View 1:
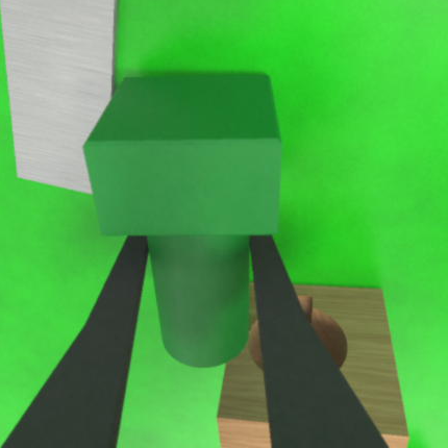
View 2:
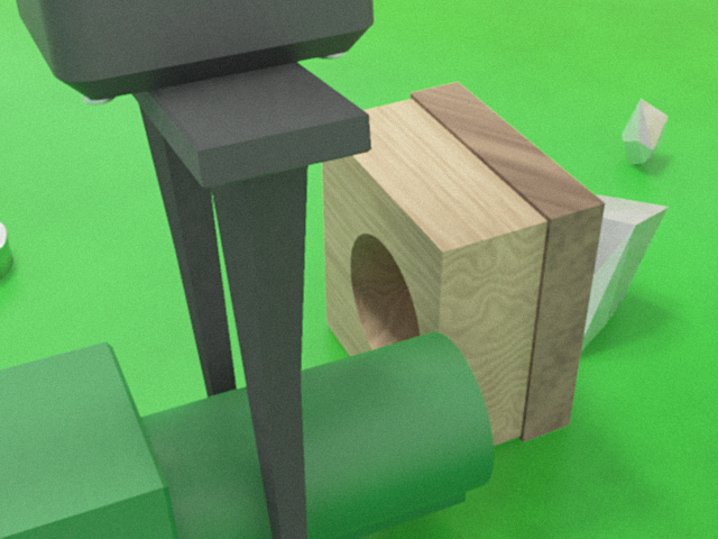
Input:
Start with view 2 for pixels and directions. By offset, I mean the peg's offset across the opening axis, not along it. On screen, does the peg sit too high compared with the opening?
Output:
No
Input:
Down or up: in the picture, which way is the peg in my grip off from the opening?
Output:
down
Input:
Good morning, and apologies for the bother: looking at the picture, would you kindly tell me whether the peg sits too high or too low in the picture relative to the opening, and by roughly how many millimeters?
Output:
Too low, by 27.1 mm
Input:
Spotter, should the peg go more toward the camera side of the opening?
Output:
No
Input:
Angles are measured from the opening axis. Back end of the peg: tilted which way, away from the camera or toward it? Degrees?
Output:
Away from the camera, 2.1°
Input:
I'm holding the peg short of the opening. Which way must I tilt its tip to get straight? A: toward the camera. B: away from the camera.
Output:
B
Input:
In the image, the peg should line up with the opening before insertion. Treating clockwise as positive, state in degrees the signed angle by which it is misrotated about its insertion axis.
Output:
-7.3°
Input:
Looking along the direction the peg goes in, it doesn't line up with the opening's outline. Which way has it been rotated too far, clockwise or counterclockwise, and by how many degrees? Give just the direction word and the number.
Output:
counterclockwise 7.3
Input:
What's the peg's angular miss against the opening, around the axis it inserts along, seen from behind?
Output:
7.3 degrees counterclockwise
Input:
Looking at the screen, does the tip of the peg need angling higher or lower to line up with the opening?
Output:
Higher
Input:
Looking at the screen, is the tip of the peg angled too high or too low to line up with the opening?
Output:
Too low
